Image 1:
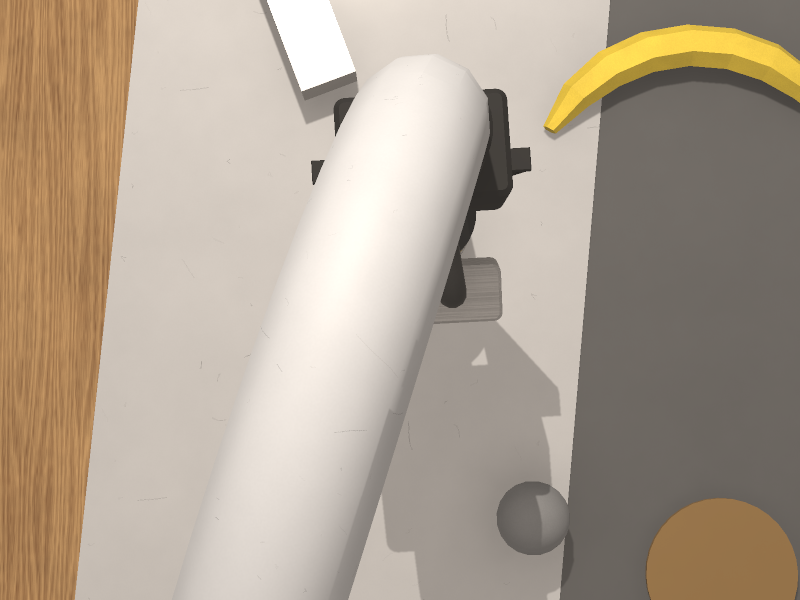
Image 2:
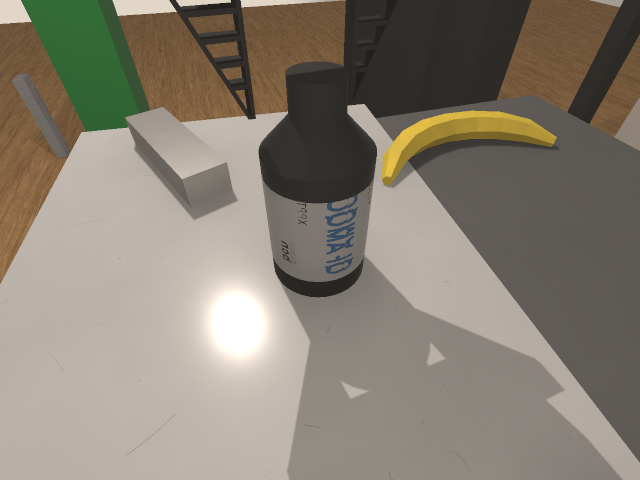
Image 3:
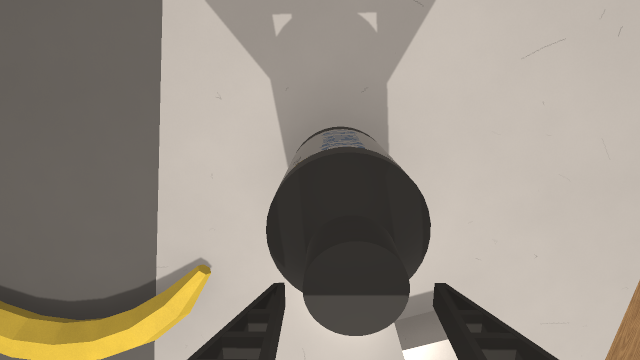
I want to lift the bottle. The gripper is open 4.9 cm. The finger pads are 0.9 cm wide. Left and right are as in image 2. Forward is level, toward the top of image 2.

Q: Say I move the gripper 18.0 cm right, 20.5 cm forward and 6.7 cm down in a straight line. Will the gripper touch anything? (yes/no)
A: no
